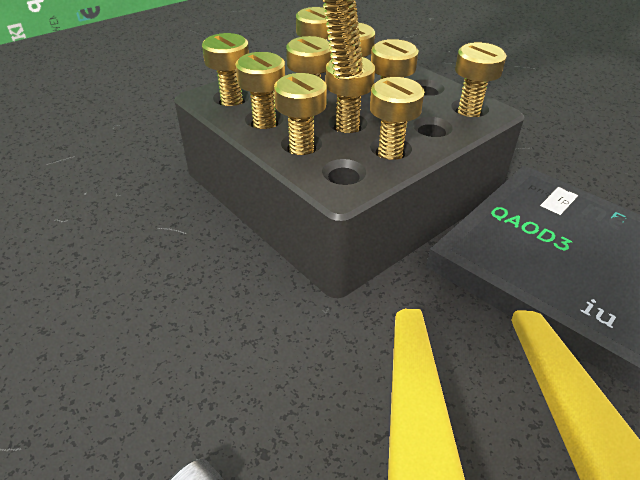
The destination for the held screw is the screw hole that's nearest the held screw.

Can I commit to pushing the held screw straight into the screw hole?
No. Tilt the held screw's back end 10° to the right, pivoting on its lower end. Then slide it straight in.
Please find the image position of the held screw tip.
(348, 73)
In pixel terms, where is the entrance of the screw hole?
(344, 171)
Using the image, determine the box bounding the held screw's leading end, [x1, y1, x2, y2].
[333, 67, 363, 80]
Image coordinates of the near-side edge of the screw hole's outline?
(343, 180)
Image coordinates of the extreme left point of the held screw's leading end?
(333, 75)
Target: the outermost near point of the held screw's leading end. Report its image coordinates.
(348, 80)
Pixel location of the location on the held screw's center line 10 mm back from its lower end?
(343, 34)
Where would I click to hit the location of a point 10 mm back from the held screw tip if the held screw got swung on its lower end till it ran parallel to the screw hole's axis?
(350, 34)
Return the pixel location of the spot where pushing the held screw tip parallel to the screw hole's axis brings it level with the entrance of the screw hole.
(344, 171)
